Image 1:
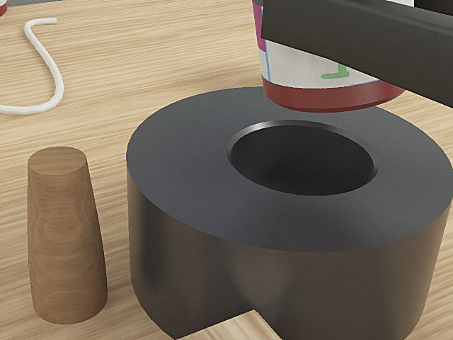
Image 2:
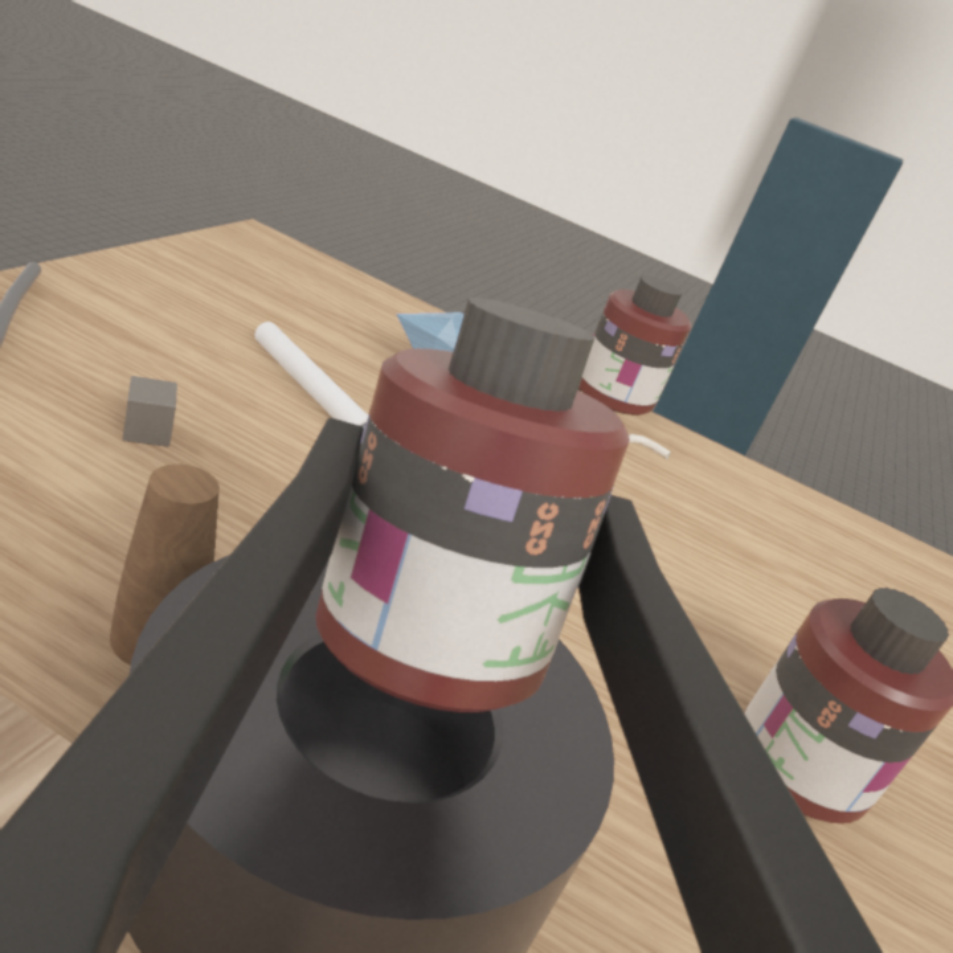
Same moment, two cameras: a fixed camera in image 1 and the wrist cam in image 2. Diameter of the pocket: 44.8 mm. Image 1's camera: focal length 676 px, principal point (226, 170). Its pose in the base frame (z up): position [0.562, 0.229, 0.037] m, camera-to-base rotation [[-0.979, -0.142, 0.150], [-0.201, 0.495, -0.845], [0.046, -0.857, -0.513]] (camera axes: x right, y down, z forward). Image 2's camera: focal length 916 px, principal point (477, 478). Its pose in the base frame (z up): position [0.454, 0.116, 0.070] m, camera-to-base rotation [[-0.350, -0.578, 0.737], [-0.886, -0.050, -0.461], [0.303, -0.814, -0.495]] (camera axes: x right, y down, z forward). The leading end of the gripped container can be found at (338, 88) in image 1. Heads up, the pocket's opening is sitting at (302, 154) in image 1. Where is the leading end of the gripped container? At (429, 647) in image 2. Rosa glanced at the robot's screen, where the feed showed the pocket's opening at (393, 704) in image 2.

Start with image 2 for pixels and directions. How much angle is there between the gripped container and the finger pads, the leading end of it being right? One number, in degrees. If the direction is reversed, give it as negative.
0.8

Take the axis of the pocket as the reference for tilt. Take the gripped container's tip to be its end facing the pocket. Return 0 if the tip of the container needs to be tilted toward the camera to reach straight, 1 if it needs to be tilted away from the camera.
1

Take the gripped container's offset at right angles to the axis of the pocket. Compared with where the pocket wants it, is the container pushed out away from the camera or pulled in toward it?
Pulled in
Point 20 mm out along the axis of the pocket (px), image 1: (309, 95)
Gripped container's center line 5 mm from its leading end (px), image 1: (337, 71)
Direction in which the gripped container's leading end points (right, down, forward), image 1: [0.14, 0.90, 0.42]
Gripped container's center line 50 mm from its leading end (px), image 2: (509, 391)
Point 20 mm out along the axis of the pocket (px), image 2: (419, 633)
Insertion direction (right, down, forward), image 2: [-0.30, 0.81, 0.50]
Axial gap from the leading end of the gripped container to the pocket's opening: 24.5 mm
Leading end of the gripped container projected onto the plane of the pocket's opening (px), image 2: (394, 737)
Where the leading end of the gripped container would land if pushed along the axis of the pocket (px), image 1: (328, 161)
